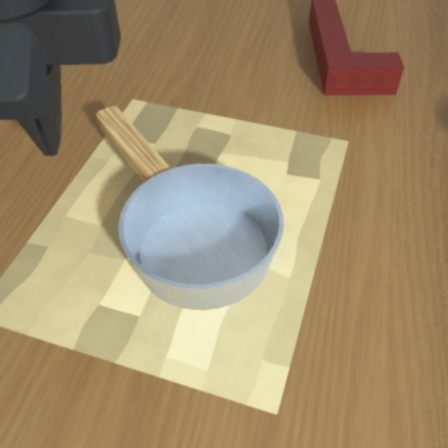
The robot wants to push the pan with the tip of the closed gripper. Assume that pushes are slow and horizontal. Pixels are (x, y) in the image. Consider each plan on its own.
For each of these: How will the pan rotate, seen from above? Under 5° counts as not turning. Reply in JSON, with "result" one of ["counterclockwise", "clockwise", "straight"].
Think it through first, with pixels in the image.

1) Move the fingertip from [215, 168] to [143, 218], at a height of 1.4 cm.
Center of mass: [196, 233]
Looking along the push, its line passes 4.5 cm right of the center of mass.
Pushing on the right turns it counterclockwise.
Answer: {"result": "counterclockwise"}

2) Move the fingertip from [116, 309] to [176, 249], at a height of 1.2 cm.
Center of mass: [196, 233]
Looking along the push, its line passes 0.4 cm left of the center of mass.
That leaves almost no lever to turn it.
Answer: {"result": "straight"}

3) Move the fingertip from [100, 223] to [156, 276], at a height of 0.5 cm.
Center of mass: [196, 233]
Looking along the push, its line passes 4.7 cm right of the center of mass.
Pushing on the right turns it counterclockwise.
Answer: {"result": "counterclockwise"}
